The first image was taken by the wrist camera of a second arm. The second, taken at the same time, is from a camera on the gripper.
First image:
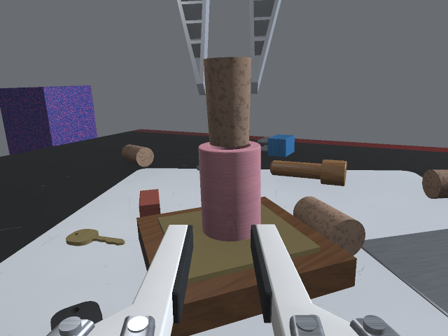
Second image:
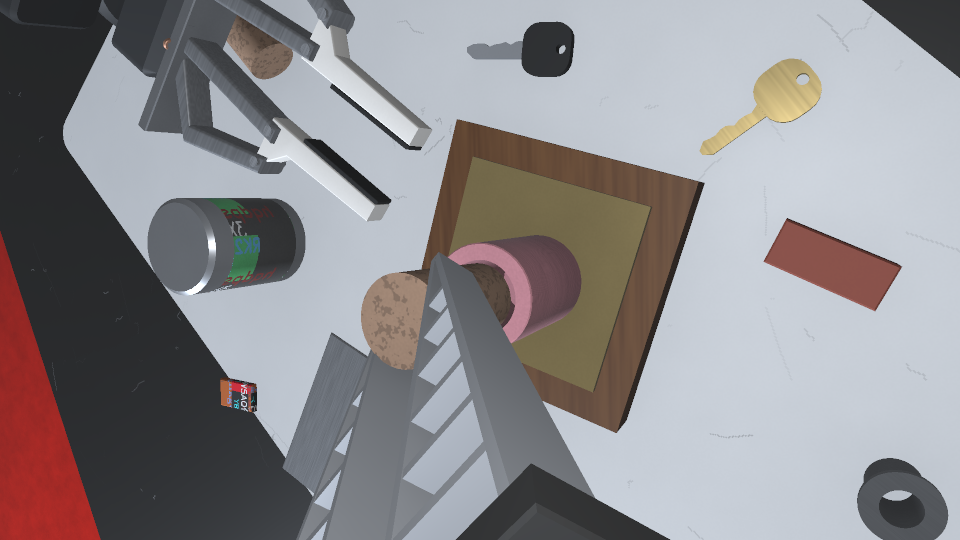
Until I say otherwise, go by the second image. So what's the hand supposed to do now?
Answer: It's lined up and straight, so guide it straight in.
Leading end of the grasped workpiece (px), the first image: (229, 143)
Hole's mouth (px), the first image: (229, 145)
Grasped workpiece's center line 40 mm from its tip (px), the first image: (227, 70)
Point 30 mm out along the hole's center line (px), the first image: (227, 91)
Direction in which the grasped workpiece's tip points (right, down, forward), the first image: [0.03, 0.97, 0.25]
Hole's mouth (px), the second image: (480, 297)
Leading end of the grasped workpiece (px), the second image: (478, 297)
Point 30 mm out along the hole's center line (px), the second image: (434, 311)
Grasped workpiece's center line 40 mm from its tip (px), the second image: (412, 317)
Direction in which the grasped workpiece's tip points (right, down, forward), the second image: [0.45, -0.10, 0.89]
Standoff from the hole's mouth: 1.3 mm
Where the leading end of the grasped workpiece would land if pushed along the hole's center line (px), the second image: (480, 297)
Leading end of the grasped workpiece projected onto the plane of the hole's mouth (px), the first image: (229, 145)
